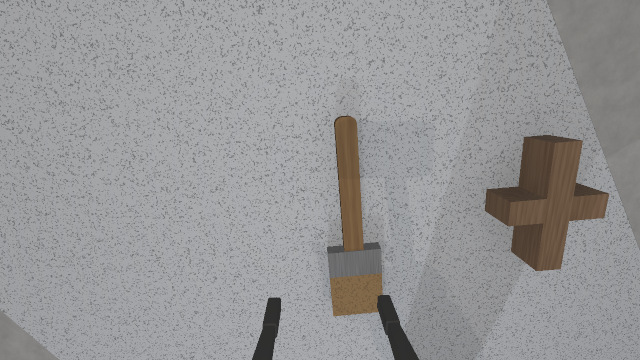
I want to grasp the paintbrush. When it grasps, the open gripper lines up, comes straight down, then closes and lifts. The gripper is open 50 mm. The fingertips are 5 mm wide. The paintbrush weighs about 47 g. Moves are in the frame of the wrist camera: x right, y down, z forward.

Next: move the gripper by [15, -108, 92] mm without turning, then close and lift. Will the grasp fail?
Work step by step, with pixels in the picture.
Open fingertips: [313, 126] and [373, 126]
Their height above the table: 7 mm
Way in: clear.
The fingers overlap it by 5 mm from their tips.
Width at the pads: 18 mm
Once gripped, the pads press on it head-on.
Weight: about 47 g
Center of mass: [353, 244], 110 mm horizontally from the middle of where it's gripped
The pads can hold that.
Answer: No

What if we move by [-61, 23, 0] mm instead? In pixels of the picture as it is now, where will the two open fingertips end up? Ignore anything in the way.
[164, 347] and [261, 345]

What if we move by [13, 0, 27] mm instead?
[307, 284] and [389, 282]

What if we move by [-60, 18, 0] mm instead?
[165, 337] and [262, 335]

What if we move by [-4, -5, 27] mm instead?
[279, 276] and [361, 274]

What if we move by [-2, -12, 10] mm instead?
[279, 274] and [369, 272]

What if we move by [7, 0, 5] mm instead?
[295, 299] and [388, 297]

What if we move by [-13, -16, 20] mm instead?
[262, 261] and [347, 260]

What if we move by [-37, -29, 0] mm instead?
[210, 246] and [306, 245]
